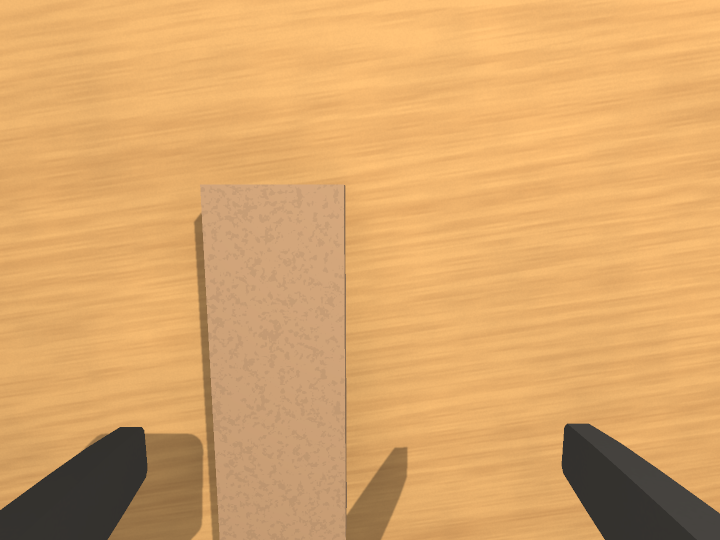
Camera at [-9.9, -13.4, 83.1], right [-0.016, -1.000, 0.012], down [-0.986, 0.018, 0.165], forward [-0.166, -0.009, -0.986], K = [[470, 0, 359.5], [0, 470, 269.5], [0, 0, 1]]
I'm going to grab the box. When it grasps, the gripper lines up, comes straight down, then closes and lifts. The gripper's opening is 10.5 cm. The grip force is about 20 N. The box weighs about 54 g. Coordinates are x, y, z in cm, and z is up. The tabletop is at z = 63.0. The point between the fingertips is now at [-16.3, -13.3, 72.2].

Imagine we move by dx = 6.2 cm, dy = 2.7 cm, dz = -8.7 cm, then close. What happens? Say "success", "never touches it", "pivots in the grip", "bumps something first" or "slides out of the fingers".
success

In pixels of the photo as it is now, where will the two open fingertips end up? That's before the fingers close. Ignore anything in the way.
[158, 197] and [414, 196]

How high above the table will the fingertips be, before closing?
0.5 cm
